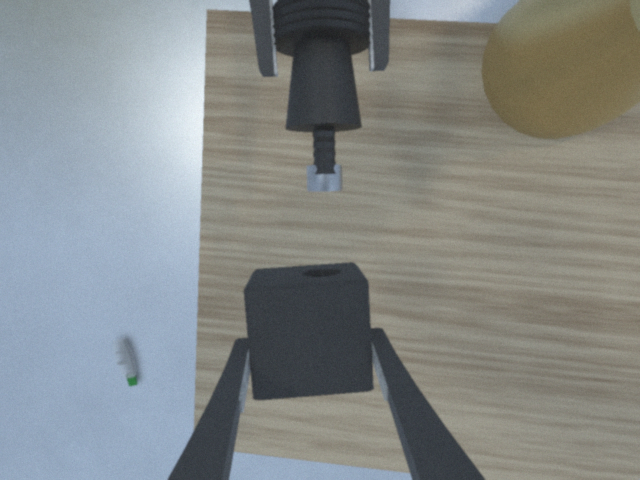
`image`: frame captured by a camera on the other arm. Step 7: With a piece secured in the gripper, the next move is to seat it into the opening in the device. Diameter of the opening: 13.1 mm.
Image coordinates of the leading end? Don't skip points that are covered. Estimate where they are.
(324,191)

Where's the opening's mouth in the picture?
(321,272)

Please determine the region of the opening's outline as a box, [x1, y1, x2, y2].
[302, 268, 341, 276]

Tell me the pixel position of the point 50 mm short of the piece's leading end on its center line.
(321,35)

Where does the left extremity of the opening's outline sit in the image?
(302,273)

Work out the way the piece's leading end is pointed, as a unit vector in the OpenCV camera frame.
[0.02, 0.99, 0.13]

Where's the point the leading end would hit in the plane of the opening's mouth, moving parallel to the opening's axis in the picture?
(329,269)

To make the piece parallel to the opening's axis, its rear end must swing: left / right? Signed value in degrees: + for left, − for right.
2

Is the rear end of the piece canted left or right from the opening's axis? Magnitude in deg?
Right, 2 deg

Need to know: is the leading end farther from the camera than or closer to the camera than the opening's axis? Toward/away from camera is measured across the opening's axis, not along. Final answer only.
Farther

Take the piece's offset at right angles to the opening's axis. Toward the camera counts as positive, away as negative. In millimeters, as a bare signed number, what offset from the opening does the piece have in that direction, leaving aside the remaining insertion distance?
-4.9

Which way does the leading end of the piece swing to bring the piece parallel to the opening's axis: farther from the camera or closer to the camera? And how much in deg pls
0 deg
